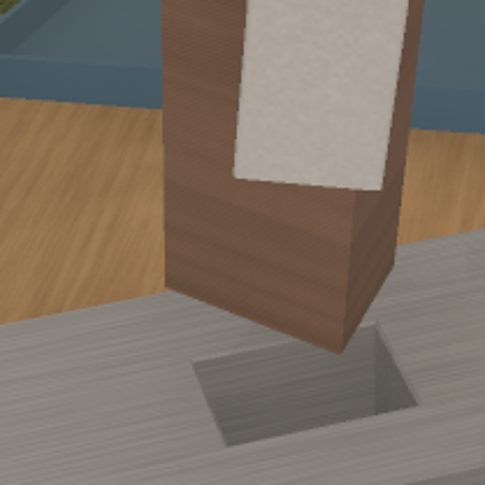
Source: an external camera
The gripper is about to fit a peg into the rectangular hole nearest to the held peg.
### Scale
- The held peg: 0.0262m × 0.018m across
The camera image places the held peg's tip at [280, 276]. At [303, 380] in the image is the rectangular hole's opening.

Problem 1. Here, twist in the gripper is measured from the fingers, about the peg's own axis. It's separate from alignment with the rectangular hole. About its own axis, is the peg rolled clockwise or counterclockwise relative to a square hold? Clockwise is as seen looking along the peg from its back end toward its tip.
Clockwise
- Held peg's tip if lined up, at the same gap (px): [301, 301]
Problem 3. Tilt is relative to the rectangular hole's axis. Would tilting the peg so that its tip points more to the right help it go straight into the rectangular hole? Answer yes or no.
yes
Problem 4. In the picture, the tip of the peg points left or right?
left
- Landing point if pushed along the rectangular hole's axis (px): [283, 355]
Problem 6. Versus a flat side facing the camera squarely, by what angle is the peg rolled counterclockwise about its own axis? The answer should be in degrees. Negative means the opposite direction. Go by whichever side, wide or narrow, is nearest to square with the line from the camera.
-23
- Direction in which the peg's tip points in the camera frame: [-0.01, 0.72, 0.70]
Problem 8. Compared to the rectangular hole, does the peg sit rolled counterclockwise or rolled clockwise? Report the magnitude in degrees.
42° clockwise
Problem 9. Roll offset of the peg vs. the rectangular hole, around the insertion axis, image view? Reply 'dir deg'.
cw 42
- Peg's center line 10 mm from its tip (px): [282, 226]
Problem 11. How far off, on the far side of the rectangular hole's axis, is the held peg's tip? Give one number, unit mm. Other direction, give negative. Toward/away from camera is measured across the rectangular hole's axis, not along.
5.7
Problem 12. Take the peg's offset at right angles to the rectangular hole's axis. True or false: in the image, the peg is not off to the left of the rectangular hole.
False
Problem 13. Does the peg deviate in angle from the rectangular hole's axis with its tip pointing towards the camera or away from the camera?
Away
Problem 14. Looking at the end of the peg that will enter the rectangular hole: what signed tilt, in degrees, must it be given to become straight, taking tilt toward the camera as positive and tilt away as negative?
11°
